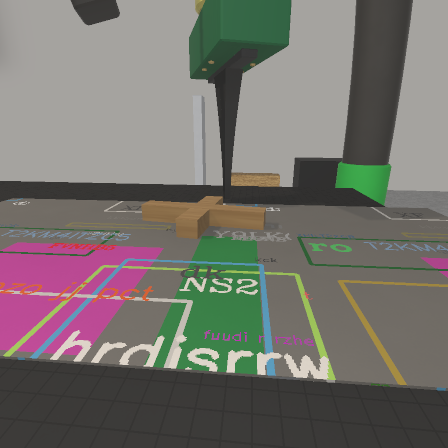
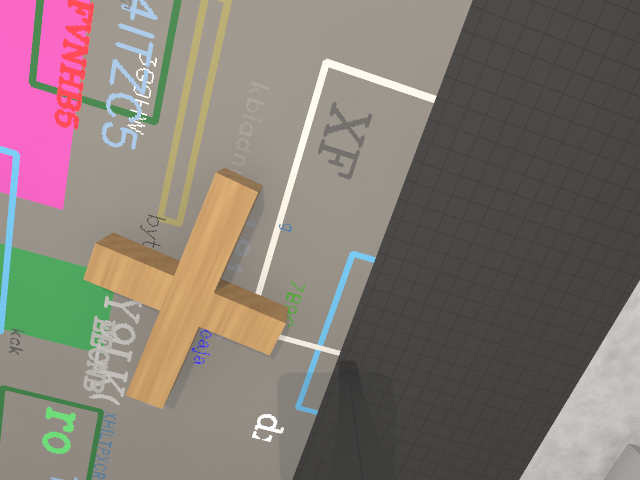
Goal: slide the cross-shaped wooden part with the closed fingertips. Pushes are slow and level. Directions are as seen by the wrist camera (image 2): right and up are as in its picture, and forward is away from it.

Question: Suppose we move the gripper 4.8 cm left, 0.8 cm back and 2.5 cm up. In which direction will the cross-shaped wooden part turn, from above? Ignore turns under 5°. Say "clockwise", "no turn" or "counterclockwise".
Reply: no turn
